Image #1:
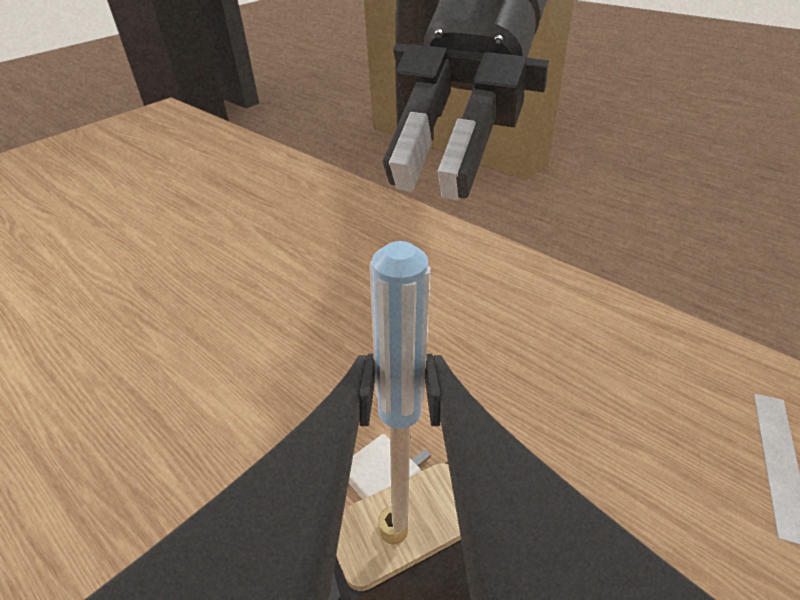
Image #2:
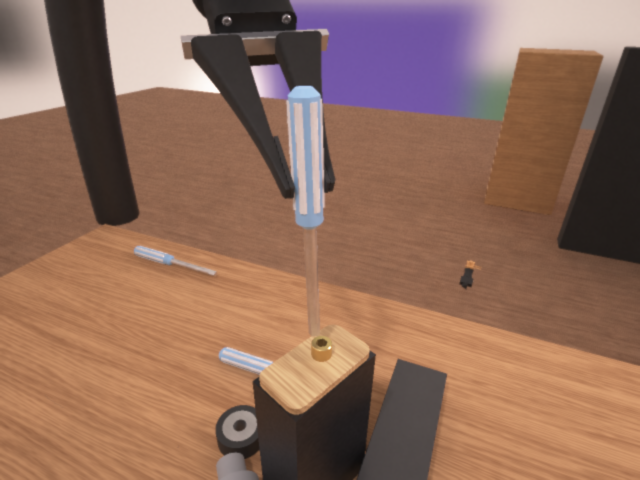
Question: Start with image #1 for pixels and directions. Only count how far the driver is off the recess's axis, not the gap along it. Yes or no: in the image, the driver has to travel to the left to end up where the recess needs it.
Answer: Yes

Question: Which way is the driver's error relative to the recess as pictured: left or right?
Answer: Right

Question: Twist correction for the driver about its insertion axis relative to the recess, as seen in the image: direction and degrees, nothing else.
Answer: counterclockwise 15°

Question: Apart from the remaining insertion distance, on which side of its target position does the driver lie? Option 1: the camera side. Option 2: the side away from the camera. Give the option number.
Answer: 1

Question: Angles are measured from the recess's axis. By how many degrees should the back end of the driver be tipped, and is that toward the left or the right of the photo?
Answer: 2°, toward the left.

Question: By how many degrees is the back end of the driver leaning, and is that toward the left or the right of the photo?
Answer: 2°, toward the right.
